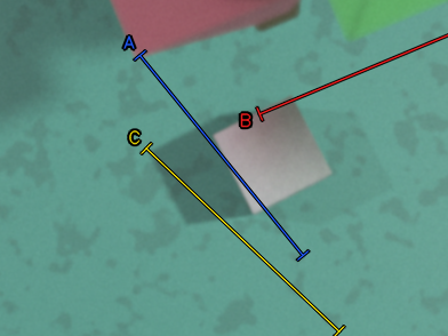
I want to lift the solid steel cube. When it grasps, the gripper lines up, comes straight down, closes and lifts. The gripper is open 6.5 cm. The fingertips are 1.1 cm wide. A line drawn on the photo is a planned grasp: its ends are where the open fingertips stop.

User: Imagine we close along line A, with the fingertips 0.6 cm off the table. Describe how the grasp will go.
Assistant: It's held firmly, and lifts cleanly.
